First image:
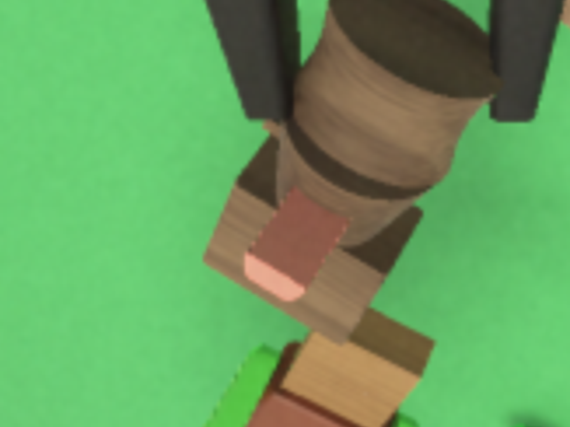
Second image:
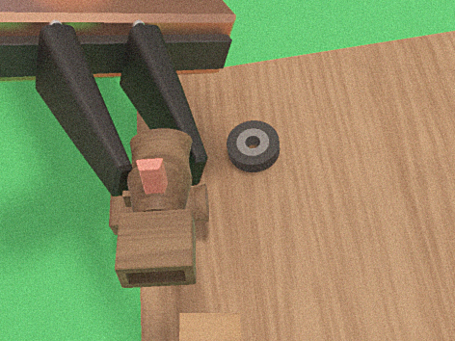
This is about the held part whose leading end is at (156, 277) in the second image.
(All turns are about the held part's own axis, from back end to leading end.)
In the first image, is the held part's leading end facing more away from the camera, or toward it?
Away

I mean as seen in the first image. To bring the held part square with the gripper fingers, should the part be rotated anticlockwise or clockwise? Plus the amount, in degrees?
23 degrees anticlockwise

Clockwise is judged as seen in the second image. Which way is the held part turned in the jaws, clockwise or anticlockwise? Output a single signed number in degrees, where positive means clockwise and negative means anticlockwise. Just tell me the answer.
-23
